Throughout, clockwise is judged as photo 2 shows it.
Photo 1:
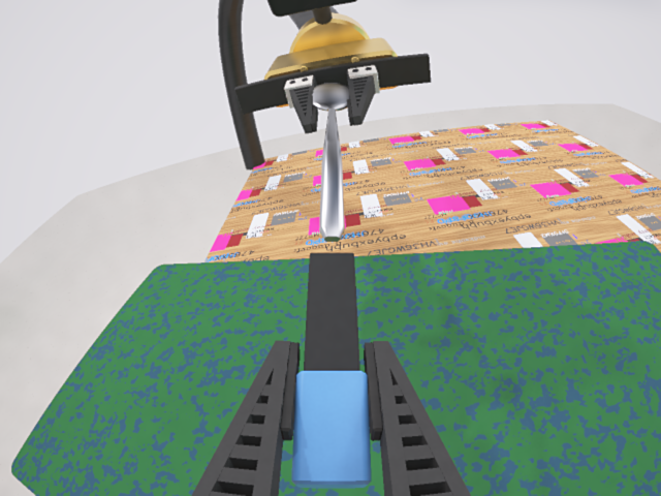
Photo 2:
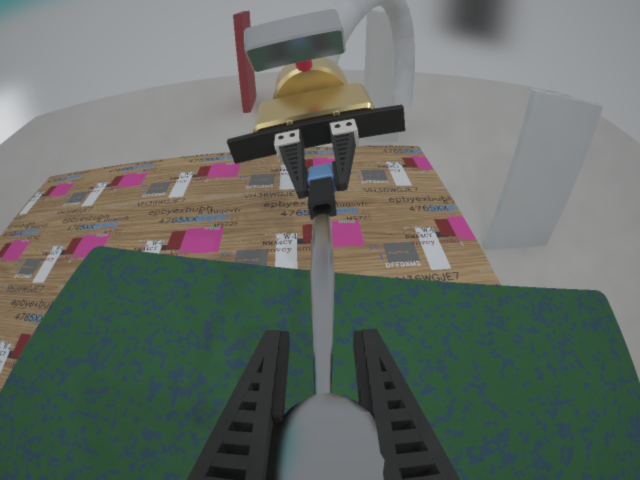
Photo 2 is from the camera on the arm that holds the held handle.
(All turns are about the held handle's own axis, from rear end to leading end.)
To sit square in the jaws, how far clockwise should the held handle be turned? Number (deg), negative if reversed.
11
